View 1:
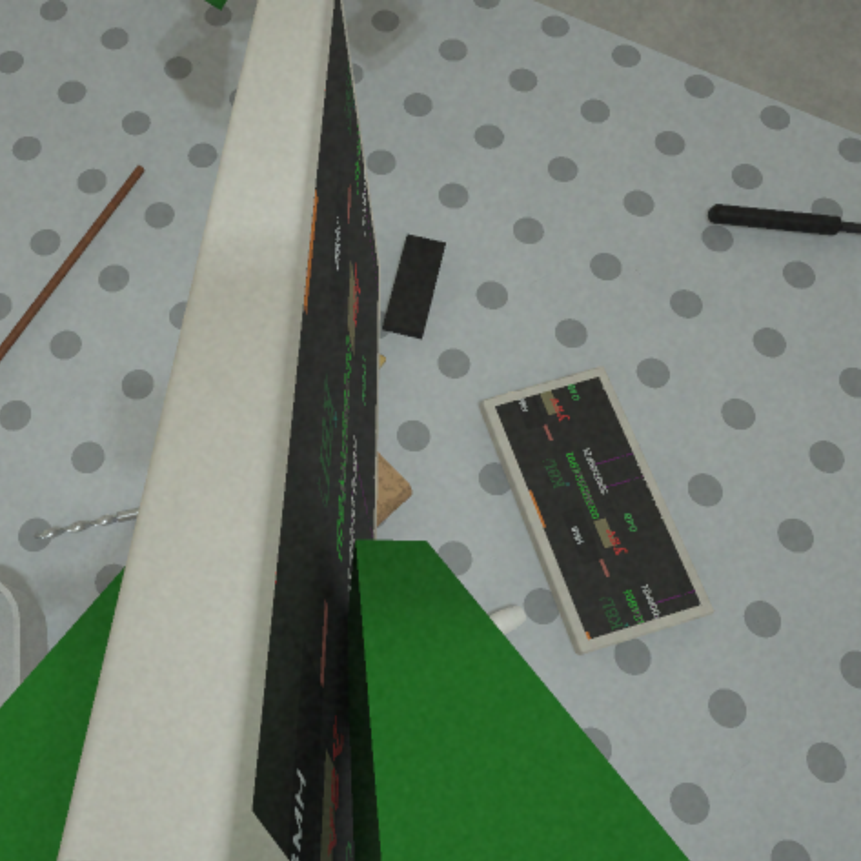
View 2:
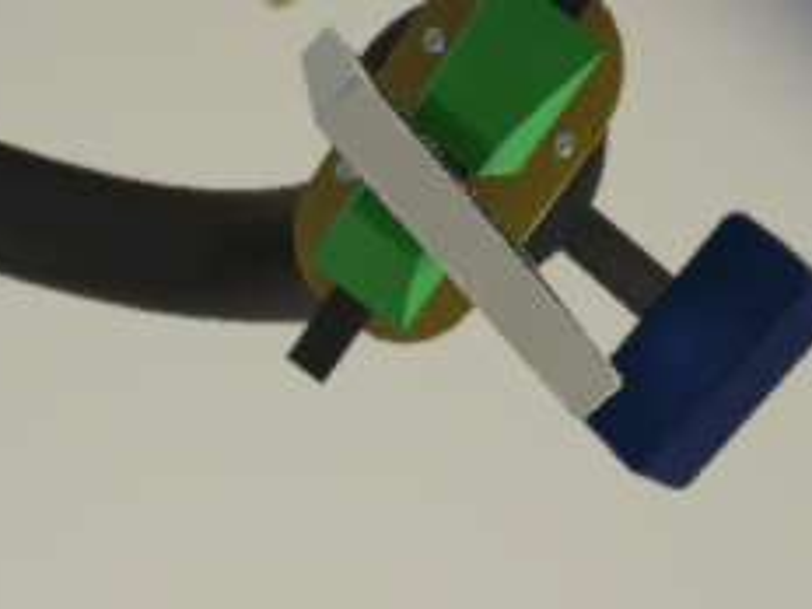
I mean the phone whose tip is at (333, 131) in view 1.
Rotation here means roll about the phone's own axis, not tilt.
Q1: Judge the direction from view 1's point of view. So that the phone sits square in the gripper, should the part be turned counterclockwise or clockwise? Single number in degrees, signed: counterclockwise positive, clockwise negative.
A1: -12
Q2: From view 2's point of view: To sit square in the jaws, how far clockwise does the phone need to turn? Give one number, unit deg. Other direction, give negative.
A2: -12
